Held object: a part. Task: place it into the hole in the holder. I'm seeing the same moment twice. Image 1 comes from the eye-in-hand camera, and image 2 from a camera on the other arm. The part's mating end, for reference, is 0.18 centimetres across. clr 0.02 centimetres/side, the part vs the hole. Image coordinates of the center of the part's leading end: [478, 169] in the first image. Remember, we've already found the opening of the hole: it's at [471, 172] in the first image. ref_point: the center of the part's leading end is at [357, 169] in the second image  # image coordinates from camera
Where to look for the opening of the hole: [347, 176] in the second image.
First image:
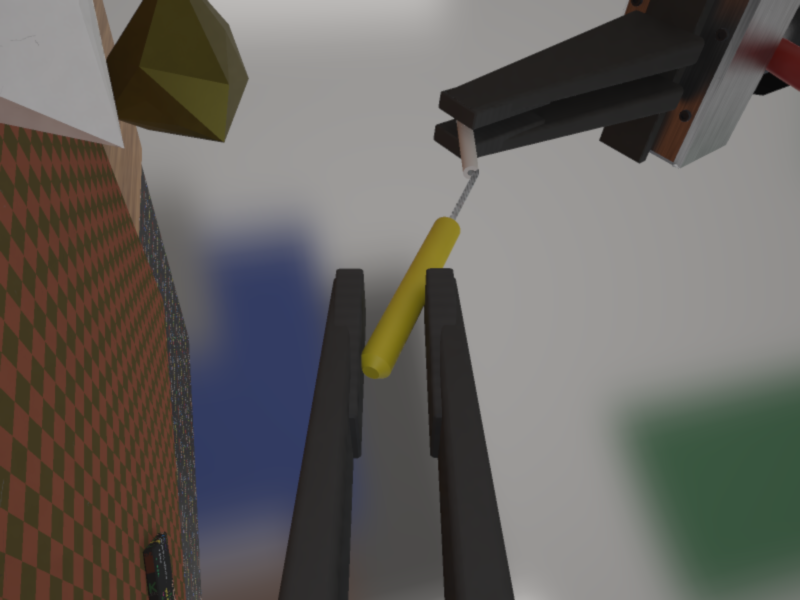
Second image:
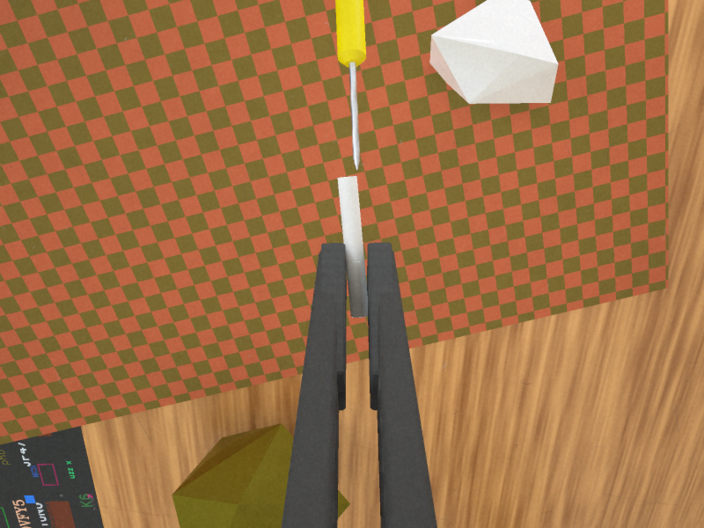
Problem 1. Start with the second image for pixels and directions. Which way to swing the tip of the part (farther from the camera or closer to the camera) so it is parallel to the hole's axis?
Farther
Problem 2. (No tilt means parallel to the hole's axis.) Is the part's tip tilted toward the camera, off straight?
Yes.
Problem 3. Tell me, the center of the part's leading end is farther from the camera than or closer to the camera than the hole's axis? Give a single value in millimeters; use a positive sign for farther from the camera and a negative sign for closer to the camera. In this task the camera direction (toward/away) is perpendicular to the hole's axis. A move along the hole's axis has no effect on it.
-1.6
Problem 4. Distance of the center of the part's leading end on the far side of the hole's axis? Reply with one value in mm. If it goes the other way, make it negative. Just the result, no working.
-1.6
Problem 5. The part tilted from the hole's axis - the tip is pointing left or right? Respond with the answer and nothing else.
Left
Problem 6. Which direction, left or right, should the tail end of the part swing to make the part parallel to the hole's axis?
Left
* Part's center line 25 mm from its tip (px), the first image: [453, 216]
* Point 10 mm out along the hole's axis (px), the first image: [474, 194]
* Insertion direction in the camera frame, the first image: [-0.01, -0.75, 0.66]
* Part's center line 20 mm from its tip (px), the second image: [353, 95]
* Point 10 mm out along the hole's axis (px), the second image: [343, 135]
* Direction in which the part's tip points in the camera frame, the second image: [0.04, 0.98, -0.21]
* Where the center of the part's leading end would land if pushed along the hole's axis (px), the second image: [357, 175]
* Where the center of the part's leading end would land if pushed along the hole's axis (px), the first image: [477, 166]
